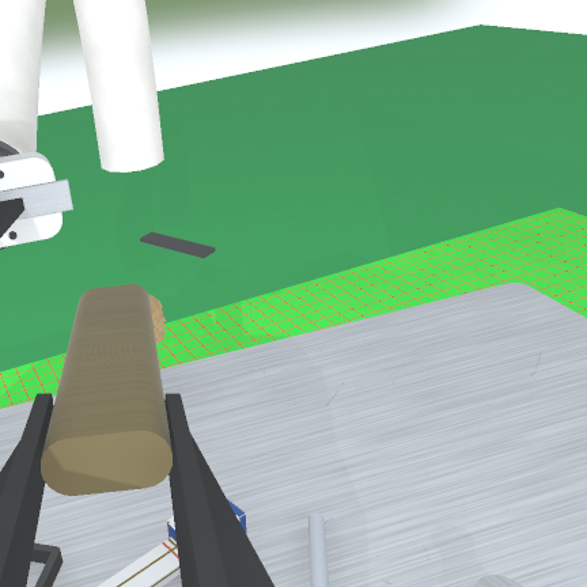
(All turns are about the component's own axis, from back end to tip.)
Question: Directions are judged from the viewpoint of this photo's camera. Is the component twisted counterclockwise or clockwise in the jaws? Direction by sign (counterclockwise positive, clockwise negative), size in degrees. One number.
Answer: +7
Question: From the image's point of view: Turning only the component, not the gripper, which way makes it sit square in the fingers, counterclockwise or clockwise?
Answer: Clockwise
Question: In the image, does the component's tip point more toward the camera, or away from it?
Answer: Away
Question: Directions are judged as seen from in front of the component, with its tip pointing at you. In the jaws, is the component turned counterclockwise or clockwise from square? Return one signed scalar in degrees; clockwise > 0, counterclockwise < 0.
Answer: +7
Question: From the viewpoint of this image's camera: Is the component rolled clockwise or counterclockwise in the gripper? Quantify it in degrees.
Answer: 7° counterclockwise
